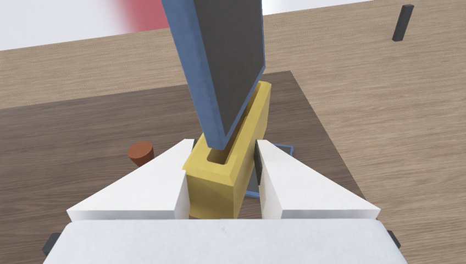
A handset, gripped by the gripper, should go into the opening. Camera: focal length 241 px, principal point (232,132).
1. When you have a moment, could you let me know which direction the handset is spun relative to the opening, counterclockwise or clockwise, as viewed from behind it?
Clockwise

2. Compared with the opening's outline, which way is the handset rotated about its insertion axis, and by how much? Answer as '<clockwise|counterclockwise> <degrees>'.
clockwise 3.5

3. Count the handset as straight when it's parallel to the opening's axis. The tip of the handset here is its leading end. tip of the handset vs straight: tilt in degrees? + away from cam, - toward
+2.6°

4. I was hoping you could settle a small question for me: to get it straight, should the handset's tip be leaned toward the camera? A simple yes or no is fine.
Yes

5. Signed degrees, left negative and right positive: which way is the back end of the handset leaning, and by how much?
-7.6°

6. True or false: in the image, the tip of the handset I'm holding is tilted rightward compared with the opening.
True

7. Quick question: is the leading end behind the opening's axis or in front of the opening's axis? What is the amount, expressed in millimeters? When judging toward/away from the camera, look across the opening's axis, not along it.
Behind, 3 mm

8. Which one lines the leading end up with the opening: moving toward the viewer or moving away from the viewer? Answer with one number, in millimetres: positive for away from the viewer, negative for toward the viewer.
-3
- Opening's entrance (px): (238,114)
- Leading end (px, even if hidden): (241,103)
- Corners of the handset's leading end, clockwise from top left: (255,69), (263,70), (222,150), (211,148)
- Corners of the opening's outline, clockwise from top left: (247,80), (261,82), (226,165), (205,160)
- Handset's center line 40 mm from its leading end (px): (228,15)
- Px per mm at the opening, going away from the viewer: 1.3
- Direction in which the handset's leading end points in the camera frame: [0.14, 0.71, 0.69]
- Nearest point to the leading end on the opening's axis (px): (238,107)
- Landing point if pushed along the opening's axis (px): (241,110)
